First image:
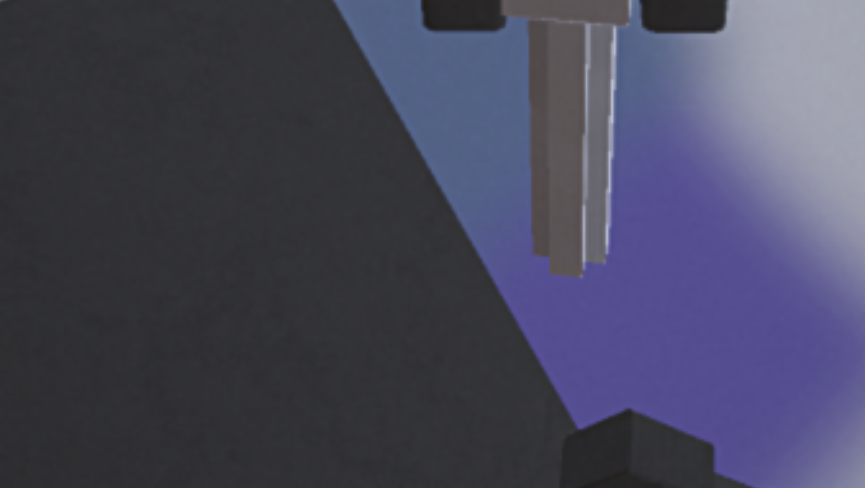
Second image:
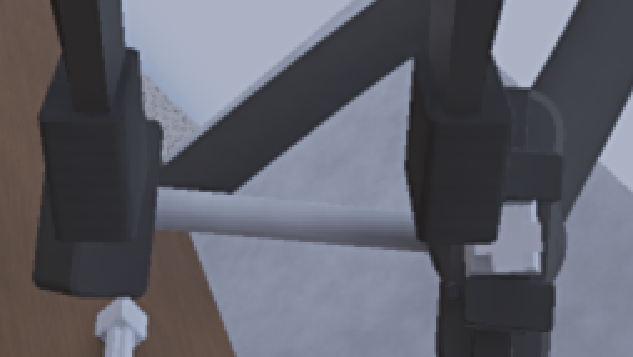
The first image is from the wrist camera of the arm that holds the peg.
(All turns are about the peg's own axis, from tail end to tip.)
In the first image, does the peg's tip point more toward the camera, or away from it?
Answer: away
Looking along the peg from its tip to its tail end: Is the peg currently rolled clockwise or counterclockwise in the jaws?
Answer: counterclockwise
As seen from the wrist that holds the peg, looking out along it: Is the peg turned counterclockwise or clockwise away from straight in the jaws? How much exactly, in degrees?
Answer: clockwise, 8°
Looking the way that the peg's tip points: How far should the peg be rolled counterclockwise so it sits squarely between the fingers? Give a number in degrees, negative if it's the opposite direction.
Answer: 8
